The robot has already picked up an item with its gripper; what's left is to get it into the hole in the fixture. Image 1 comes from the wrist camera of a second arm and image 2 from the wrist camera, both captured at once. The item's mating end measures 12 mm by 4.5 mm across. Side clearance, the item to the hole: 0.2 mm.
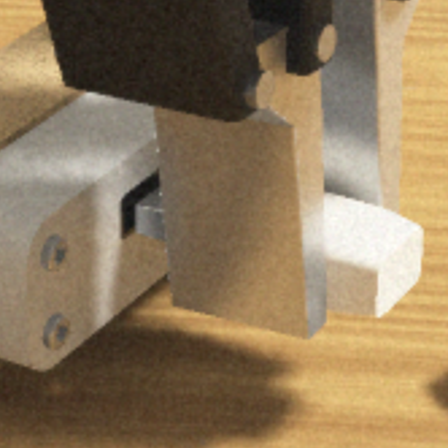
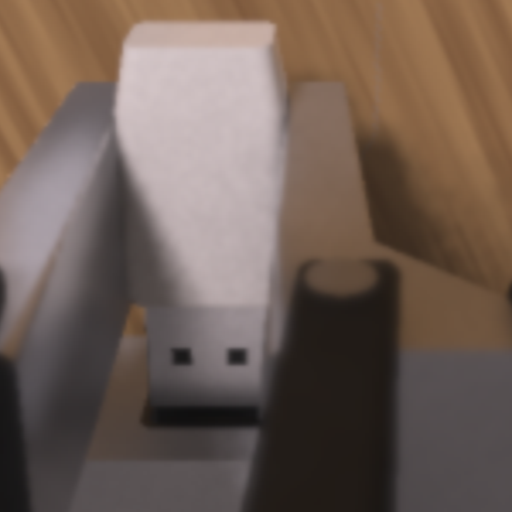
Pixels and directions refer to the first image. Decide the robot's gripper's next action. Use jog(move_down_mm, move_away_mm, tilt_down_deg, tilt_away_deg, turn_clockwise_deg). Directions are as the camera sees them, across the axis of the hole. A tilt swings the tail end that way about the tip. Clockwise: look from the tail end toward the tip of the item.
jog(0.2, -0.1, 0, 0, 0)
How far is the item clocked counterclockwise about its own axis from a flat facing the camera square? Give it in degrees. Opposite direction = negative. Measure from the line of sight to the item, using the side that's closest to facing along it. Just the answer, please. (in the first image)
33
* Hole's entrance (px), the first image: (148, 198)
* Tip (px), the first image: (158, 200)
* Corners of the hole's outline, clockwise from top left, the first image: (123, 201), (172, 164), (172, 196), (123, 234)
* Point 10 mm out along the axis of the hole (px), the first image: (211, 217)
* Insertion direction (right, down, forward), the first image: [-0.90, -0.24, 0.36]
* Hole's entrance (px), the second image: (216, 408)
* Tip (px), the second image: (213, 395)
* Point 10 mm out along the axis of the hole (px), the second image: (213, 317)
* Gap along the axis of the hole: 1 mm
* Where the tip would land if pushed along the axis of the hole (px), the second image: (214, 409)
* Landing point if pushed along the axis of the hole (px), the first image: (148, 197)
